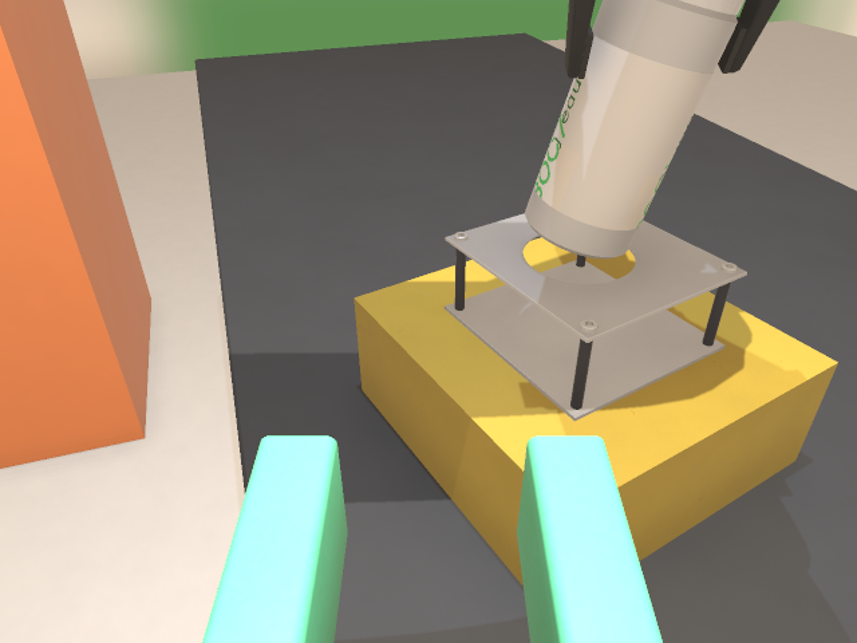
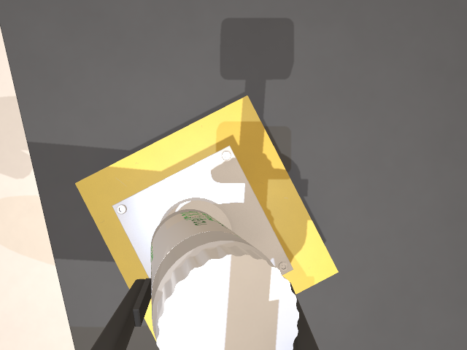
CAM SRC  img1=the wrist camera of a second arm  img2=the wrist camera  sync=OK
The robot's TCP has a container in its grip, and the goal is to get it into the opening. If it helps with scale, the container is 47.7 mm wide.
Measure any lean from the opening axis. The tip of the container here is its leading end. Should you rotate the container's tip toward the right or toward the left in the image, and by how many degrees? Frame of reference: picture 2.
Toward the right, 15°

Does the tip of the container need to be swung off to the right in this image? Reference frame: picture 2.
Yes.

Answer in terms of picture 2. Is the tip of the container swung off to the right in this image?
No.

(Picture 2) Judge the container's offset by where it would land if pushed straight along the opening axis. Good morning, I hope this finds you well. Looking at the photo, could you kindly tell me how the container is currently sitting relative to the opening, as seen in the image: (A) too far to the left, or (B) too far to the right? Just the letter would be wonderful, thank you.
A

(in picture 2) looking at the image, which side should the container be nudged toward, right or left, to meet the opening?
right

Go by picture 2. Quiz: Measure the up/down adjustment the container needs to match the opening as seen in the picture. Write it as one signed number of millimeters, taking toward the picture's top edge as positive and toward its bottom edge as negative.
+3 mm

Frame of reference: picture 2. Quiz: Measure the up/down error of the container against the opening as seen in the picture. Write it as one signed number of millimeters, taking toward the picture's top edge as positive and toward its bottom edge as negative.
-3 mm
